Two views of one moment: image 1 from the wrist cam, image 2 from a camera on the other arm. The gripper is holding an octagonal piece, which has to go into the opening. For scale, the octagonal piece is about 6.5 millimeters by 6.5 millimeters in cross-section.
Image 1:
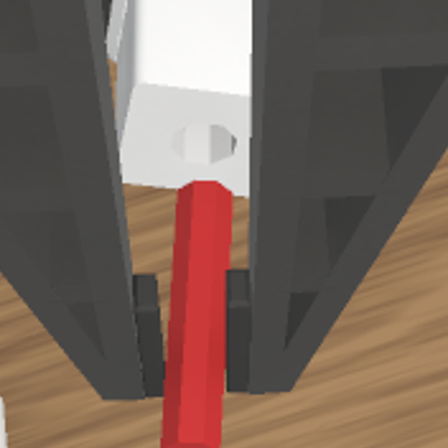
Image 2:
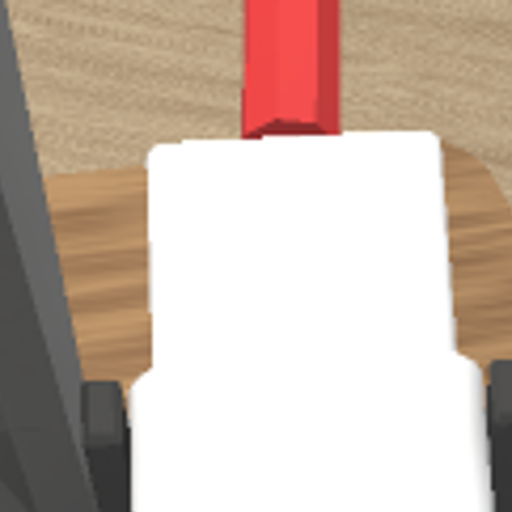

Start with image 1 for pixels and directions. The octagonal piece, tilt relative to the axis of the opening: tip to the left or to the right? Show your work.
Tip at (205, 198)
30 mm back along its center line: (191, 430)
If it were straight, that would be at (204, 437)
The difference has a component of 12.9 px to the left
At about 9.09 px/mm, that's 12.9 / 9.09 = 1.4 mm
Its back end leans asin(1.4 / 30) = 3° that way, so its tip points to the right
Final answer: Right
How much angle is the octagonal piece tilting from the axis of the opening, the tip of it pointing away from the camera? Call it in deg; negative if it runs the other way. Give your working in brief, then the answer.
If it were straight, the octagonal piece would be seen about 57° from end-on
It's seen about 53° from end-on
Its back end leans 57 - 53 = 4° nearer to the camera, so its tip points further from the camera
Final answer: 4
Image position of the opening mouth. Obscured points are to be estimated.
(203, 143)
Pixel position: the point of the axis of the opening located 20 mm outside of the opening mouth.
(203, 297)
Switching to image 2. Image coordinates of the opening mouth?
(298, 236)
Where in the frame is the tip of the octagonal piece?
(290, 152)
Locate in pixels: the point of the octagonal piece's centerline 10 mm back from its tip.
(291, 29)
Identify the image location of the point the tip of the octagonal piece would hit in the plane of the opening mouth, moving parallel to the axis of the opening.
(294, 238)
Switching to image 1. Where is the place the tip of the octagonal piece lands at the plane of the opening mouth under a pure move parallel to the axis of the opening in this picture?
(205, 145)
